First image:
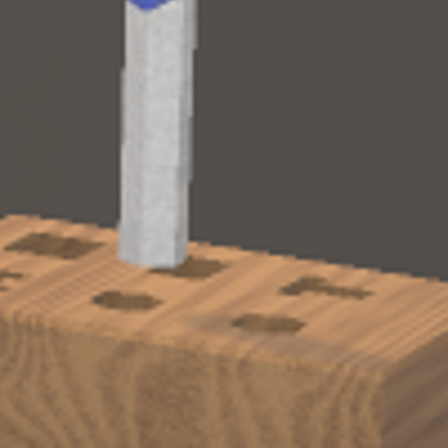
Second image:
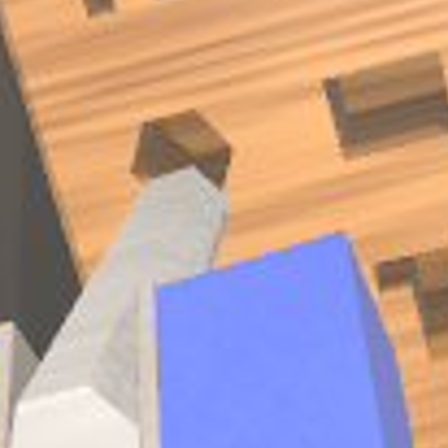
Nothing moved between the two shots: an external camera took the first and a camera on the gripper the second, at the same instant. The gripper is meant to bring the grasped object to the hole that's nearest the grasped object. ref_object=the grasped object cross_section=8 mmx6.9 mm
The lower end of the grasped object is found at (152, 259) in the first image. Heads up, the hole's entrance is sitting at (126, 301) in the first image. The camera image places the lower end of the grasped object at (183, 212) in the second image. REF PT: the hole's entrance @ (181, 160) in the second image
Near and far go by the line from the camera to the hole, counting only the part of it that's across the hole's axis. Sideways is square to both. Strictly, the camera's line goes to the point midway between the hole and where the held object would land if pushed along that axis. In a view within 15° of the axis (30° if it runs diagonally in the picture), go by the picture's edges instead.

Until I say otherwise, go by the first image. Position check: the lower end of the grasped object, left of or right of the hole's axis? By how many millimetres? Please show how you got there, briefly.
Tip at (152, 259), hole at (126, 301)
Gap along the axis ≈ 5.5 mm
Pushed straight in, it lands at (151, 305)
Its miss has a component of 24.6 px right
Scale that way ≈ 8.61 px/mm
Offset = 24.6 / 8.61 = 2.9 mm
Final answer: Right, 2.9 mm

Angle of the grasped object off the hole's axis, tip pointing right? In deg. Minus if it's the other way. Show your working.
Tip at (152, 259)
20 mm back along its center line: (158, 90)
If it were straight, that would be at (158, 90)
The difference has a component of 0.1 px right
At about 8.74 px/mm, that's 0.1 / 8.74 = 0.0 mm
Its tail end leans asin(0.0 / 20) = 0° that way
Final answer: 0

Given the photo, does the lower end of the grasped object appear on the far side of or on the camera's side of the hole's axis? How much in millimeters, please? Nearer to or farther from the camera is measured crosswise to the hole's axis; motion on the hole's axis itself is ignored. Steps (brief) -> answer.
The first image: tip at (152, 259), hole at (126, 301)
The second image: tip at (183, 212), hole at (181, 160)
Let g be the gap along the axis, d the offset away from the first image's camera, and s the offset to the right in the first image
s ≈ 2.9 mm
In the first image it looks 5.0 mm out along the axis: 0.97 g + 0.26 d = 5.0
In the second image it looks 3.7 mm out along the axis: 0.27 g - 0.89 d + 0.38 s = 3.7
Solving: g = 5.5 mm, d = -1.3 mm
Final answer: Camera's side, 1.3 mm

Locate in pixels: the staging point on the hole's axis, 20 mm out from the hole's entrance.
(131, 133)

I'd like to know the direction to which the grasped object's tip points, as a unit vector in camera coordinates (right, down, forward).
[-0.08, 0.93, 0.36]

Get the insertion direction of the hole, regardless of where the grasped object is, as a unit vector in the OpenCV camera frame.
[-0.08, 0.93, 0.36]

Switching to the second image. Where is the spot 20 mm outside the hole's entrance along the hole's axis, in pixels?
(147, 226)

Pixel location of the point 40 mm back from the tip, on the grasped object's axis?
(97, 403)

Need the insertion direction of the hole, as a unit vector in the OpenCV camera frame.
[0.18, -0.20, 0.96]

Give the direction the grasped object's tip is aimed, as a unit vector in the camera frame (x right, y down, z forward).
[0.18, -0.20, 0.96]

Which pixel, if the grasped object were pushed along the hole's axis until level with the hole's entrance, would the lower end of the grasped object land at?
(191, 194)

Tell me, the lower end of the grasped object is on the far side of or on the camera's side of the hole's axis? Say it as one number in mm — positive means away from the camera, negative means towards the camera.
2.4

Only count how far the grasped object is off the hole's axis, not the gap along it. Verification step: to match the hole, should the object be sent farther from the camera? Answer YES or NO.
NO
